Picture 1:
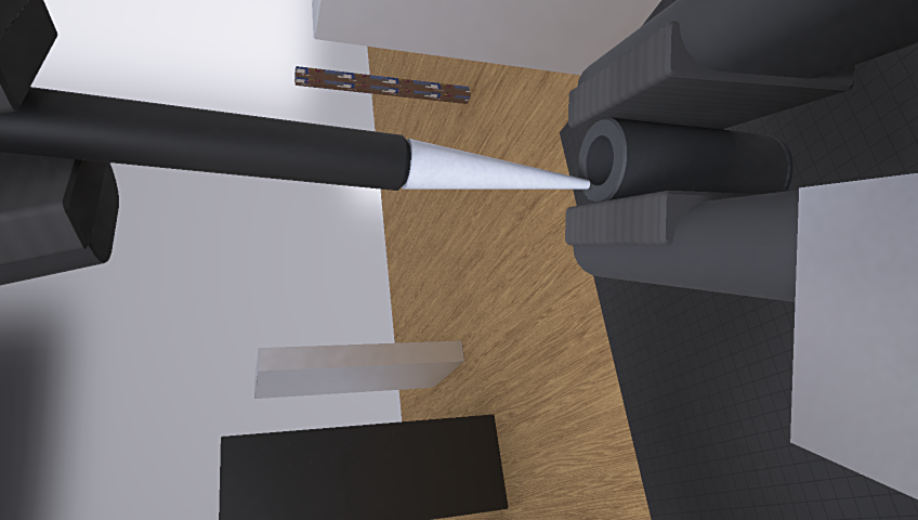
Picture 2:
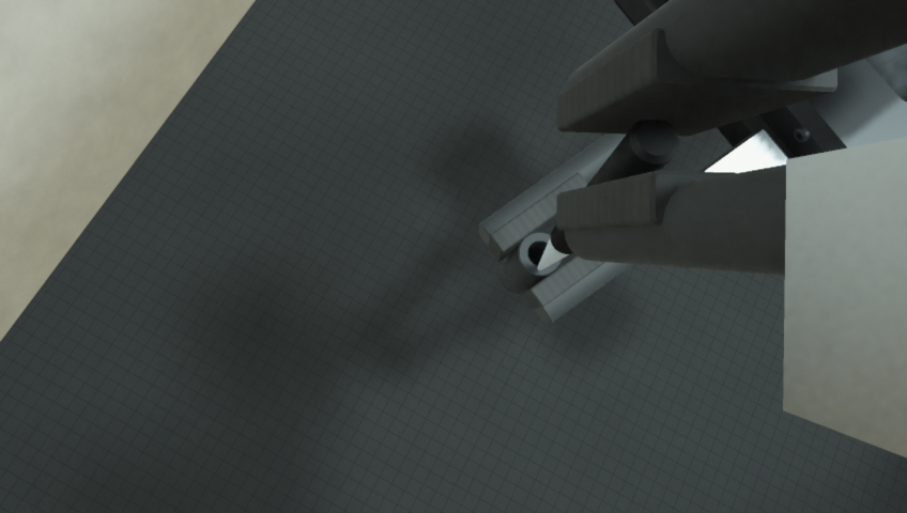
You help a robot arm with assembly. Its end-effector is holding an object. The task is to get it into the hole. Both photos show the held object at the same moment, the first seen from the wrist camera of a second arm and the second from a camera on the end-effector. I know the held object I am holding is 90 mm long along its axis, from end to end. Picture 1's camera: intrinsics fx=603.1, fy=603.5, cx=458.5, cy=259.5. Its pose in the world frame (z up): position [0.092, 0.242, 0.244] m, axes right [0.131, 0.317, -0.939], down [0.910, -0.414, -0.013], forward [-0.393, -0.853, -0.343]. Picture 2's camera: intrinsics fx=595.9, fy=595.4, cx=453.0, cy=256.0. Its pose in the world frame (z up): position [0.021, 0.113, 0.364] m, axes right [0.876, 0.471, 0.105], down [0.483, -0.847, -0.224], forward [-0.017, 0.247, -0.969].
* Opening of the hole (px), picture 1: (599, 160)
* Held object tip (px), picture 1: (587, 184)
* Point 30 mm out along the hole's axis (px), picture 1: (422, 146)
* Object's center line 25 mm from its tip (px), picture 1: (446, 168)
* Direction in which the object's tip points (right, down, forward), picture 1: [0.94, 0.06, 0.33]
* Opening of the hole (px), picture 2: (540, 253)
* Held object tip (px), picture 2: (539, 268)
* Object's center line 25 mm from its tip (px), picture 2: (559, 246)
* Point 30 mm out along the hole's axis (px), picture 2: (568, 227)
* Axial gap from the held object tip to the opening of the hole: 0.2 mm
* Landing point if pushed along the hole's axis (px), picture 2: (539, 268)
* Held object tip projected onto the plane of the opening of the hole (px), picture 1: (588, 184)
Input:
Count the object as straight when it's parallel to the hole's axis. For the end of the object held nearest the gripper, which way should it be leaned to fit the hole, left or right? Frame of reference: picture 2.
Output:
right
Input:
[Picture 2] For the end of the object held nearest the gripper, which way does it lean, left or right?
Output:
left
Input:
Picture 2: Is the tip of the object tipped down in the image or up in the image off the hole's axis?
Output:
Down
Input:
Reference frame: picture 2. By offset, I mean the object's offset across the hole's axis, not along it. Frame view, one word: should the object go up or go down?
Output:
up
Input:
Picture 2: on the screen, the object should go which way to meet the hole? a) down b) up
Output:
b
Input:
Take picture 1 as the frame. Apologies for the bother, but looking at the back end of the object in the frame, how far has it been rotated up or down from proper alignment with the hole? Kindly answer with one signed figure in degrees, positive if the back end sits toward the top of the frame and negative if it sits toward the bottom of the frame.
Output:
+2°
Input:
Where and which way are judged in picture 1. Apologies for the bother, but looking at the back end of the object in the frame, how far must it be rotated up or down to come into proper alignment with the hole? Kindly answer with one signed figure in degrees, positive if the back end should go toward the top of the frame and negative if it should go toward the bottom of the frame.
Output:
-2°
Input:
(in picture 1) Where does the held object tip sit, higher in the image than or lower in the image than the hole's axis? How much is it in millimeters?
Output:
4.0 mm lower
